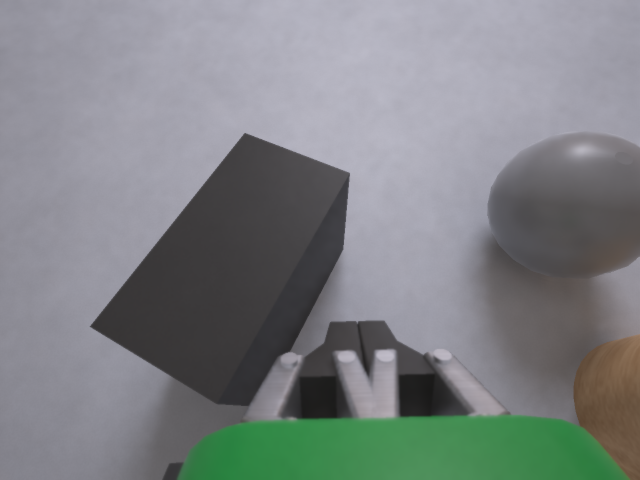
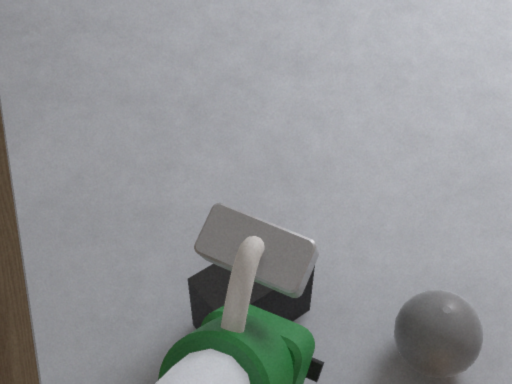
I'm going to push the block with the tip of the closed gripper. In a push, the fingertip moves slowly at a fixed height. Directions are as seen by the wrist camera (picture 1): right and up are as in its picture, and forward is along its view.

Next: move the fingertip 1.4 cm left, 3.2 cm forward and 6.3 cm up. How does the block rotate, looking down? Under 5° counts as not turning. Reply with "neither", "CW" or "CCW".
CCW

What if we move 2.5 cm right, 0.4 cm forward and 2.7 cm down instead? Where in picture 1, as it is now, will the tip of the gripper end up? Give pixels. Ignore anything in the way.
(427, 417)

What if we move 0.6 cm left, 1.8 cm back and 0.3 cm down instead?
(343, 374)

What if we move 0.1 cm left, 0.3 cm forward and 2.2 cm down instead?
(351, 405)

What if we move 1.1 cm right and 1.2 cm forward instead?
(382, 334)

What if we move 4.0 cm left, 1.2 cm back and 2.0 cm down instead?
(229, 424)
